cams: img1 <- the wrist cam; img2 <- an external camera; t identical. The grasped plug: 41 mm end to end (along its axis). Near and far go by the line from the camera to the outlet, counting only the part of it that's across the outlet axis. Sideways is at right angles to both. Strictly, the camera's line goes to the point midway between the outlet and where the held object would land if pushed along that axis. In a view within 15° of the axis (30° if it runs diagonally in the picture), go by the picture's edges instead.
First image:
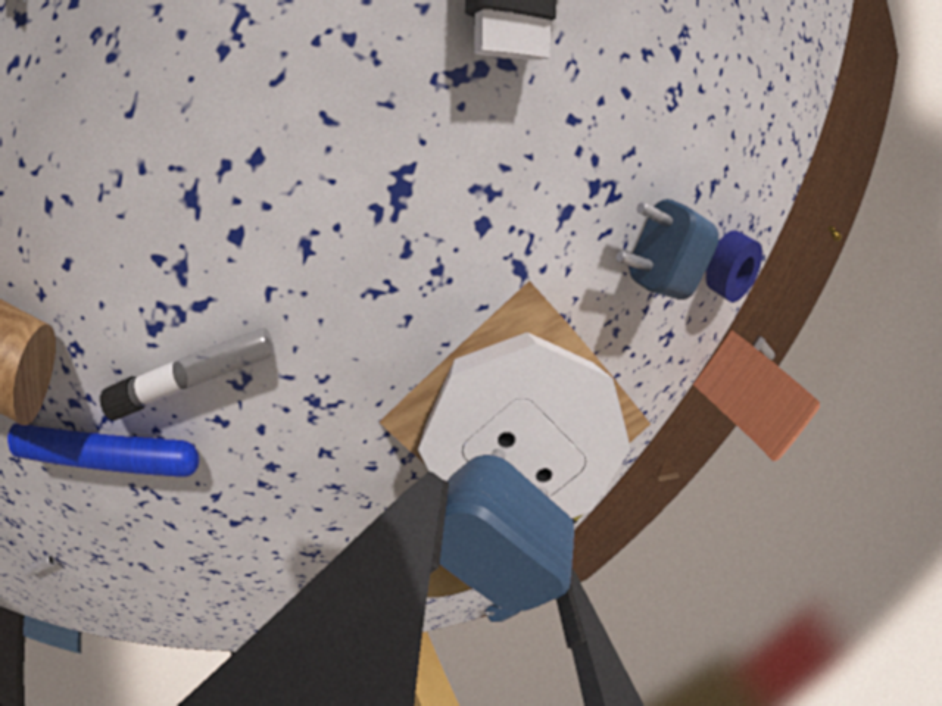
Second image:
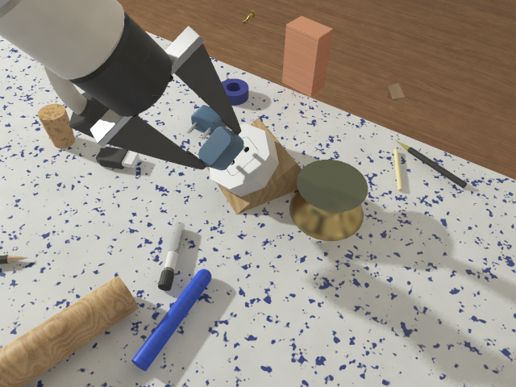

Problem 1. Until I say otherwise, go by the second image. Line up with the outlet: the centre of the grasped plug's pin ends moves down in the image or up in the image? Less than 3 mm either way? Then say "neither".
neither
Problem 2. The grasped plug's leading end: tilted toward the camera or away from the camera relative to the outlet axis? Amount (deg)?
away, 12 degrees
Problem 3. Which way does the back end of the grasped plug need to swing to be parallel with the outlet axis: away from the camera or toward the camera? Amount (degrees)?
away, 12 degrees
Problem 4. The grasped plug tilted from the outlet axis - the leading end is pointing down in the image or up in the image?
up
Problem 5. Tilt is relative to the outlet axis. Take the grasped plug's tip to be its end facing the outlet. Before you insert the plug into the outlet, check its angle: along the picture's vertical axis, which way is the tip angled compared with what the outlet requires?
Up
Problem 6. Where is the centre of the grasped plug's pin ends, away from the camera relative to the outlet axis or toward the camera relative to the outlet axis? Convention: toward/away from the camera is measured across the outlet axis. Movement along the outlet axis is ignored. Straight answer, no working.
toward
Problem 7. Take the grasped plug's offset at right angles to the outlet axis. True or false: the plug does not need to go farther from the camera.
False
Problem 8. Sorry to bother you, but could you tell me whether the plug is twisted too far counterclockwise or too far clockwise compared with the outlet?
Counterclockwise
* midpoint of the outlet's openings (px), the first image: [525, 458]
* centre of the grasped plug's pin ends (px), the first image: [520, 473]
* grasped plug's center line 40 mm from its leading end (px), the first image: [493, 565]
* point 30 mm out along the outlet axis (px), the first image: [540, 512]
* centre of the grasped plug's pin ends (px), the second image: [237, 155]
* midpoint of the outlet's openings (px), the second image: [239, 155]
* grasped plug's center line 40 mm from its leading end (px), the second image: [215, 146]
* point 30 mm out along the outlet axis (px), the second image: [223, 141]
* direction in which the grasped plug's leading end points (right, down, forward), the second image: [0.44, 0.10, 0.89]
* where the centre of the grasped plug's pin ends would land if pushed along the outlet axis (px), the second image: [240, 158]
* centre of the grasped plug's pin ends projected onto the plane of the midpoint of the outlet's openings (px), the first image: [518, 463]
